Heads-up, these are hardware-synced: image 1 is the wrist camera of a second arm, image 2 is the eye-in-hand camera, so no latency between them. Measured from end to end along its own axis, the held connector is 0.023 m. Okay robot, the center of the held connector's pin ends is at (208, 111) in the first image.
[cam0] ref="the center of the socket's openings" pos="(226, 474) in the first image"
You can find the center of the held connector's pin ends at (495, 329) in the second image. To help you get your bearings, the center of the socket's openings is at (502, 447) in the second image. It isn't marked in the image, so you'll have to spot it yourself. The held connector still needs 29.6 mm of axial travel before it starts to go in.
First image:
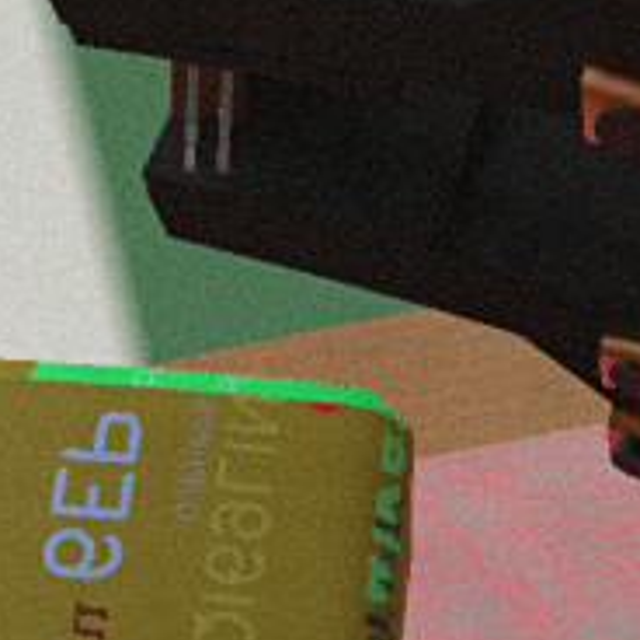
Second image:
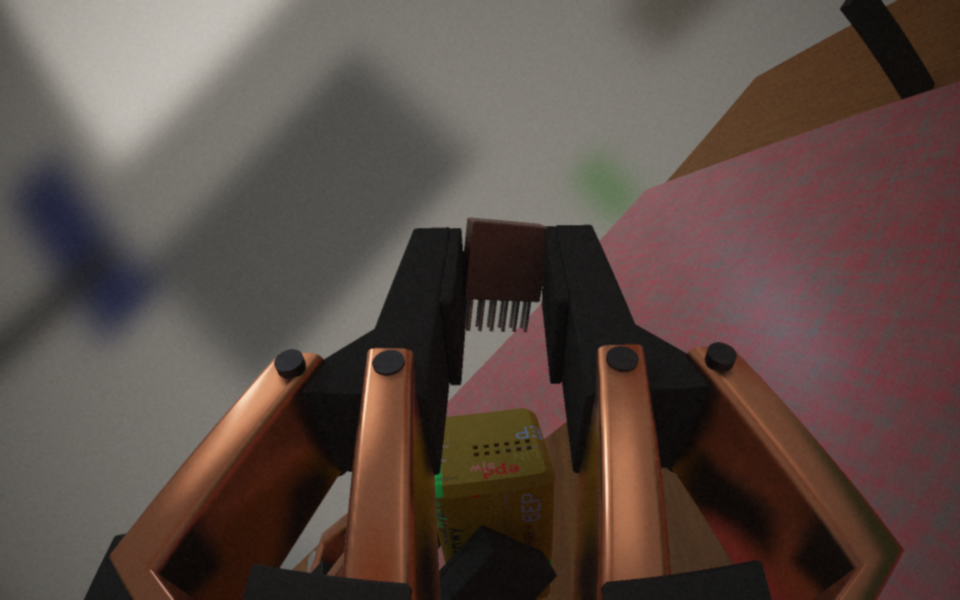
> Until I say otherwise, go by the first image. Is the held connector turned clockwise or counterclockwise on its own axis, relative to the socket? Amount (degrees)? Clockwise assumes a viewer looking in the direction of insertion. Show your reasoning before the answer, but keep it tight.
Across its tip, its midline runs from (186, 109) to (231, 112)
Matched to the socket, that would run from (186, 111) to (231, 110)
So it's rolled about 8° counterclockwise
Final answer: 8° counterclockwise

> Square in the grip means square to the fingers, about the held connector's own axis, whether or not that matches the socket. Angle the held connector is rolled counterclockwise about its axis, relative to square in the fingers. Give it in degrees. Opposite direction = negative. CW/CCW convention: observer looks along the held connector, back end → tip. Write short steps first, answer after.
Across its tip, its midline runs from (186, 109) to (231, 112)
Square in the fingers, that would run from (187, 114) to (230, 107)
So it's rolled about 16° counterclockwise
Final answer: 16

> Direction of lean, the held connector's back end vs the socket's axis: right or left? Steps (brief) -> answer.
Tip at (208, 111)
10 mm back along its center line: (211, 24)
If it were straight, that would be at (224, 7)
The difference has a component of 11.0 px left
At about 13.02 px/mm, that's 11.0 / 13.02 = 0.8 mm
Its back end leans asin(0.8 / 10) = 5° that way, so its tip points right
Final answer: left

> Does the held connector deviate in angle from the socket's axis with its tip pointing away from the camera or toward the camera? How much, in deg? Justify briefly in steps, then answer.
Tip at (208, 111)
10 mm back along its center line: (211, 24)
If it were straight, that would be at (224, 7)
The difference has a component of 16.0 px away from the camera
At about 7.44 px/mm, that's 16.0 / 7.44 = 2.2 mm
Its back end leans asin(2.2 / 10) = 13° that way, so its tip points toward the camera
Final answer: 13° toward

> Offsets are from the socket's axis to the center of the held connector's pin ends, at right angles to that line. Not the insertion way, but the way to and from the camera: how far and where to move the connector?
1.6 mm closer to the camera

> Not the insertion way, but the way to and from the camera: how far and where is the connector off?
1.6 mm too far from the camera

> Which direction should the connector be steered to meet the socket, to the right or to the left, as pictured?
It should be steered to the right.

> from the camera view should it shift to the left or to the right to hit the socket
to the right
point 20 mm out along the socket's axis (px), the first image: (261, 218)
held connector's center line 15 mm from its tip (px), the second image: (503, 261)
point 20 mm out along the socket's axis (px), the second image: (497, 378)
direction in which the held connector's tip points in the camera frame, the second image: [-0.11, 0.96, 0.27]
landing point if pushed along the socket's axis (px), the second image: (502, 434)
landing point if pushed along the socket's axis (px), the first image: (153, 472)

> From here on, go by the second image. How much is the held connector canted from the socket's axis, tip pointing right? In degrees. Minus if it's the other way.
-11

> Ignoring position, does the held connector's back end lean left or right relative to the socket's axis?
right

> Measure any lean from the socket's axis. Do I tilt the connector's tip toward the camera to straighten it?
No.

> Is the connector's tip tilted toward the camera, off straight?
Yes.
